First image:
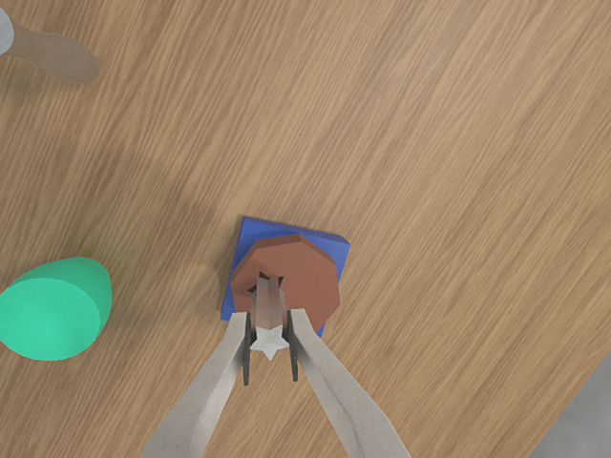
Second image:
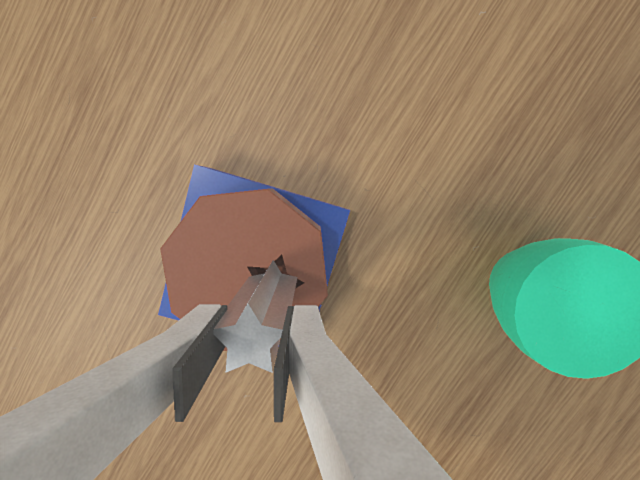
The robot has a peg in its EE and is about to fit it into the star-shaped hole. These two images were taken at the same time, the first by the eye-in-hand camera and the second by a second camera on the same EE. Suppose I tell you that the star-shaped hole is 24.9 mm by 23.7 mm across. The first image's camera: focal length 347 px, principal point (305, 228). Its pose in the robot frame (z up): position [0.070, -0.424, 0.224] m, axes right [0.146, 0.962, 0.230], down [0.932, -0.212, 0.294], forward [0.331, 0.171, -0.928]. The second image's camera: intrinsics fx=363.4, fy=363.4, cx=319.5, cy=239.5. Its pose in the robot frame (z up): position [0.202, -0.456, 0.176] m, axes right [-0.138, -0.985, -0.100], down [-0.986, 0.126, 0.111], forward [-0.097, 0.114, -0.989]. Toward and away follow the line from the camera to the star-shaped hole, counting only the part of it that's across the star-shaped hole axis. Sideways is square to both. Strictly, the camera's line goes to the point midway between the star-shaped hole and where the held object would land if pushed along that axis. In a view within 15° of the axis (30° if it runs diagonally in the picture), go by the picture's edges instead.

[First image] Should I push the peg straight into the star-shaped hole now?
Not yet. Turn the peg 16° clockwise, as seen from its back end. Then slide it straight in.
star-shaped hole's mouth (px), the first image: (267, 288)
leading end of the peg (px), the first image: (267, 288)
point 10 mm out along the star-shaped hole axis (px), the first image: (268, 296)
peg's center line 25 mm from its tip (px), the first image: (268, 308)
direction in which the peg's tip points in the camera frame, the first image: [-0.12, -0.27, 0.96]
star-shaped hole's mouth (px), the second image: (273, 283)
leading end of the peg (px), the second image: (273, 284)
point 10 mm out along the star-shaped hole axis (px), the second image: (270, 290)
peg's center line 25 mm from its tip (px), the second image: (265, 303)
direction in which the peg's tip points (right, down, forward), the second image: [-0.01, -0.14, 0.99]
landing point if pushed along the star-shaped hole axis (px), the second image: (273, 284)
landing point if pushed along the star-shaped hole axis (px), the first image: (267, 288)
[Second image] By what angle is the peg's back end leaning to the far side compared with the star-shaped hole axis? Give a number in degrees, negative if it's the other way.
0
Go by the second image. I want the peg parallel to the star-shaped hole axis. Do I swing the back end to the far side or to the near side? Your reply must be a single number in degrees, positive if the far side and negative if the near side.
0
